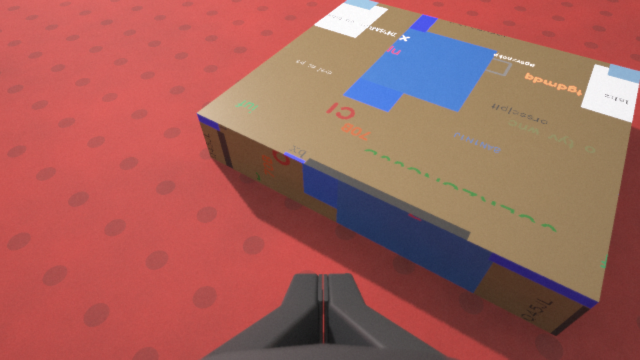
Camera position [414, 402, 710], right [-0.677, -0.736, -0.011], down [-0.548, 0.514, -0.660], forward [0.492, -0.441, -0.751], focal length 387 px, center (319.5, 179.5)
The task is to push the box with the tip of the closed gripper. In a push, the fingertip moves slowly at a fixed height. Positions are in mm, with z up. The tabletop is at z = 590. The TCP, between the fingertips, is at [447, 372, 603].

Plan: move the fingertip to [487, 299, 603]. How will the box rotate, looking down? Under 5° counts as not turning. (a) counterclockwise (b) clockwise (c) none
b

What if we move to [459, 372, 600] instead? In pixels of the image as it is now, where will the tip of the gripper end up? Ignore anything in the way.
[295, 287]

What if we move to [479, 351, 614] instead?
[302, 184]
